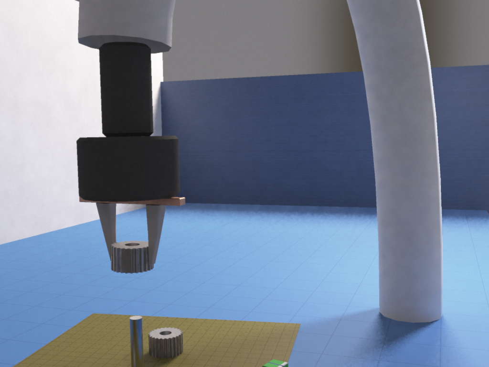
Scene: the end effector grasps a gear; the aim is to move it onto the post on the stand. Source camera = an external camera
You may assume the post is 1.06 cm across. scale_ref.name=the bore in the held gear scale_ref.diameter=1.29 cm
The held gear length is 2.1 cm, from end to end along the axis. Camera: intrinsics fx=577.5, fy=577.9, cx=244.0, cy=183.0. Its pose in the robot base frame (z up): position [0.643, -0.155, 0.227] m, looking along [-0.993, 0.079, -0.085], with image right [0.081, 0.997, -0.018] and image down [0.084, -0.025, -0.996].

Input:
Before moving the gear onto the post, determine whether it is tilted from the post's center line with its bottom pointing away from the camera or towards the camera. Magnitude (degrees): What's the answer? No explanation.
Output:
Away, 1 deg
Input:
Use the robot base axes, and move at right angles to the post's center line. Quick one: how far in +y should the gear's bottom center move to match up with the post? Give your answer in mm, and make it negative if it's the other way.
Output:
1.4
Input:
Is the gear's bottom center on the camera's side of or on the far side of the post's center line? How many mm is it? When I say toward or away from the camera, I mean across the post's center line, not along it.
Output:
Unclear from this view: somewhere between 3.0 mm to the camera's side and 9.0 mm to the far side. A closer look or another angle would help.
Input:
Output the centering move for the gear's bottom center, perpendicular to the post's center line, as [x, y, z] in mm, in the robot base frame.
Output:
[0.3, 1.4, 0.0]
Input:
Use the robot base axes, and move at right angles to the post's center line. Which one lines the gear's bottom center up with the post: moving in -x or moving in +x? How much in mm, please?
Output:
Unclear from this view: somewhere between 8.0 mm -x and 4.0 mm +x. A closer look or another angle would help.
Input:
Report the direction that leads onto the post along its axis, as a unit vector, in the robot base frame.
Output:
[0.00, 0.00, -1.00]
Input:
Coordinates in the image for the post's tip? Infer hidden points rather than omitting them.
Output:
(135, 317)
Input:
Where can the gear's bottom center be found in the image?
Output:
(132, 268)
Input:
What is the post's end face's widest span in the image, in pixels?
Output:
13 px
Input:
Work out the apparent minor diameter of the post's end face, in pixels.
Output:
4 px
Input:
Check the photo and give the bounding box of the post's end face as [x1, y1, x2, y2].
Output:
[129, 315, 142, 319]
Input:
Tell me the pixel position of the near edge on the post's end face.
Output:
(135, 319)
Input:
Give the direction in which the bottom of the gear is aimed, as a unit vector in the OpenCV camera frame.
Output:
[-0.01, 1.00, 0.09]
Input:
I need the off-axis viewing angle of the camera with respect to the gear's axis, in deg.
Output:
76 deg
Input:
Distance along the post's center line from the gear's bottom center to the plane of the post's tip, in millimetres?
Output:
43.0 mm
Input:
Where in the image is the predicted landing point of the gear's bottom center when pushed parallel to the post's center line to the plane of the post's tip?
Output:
(134, 317)
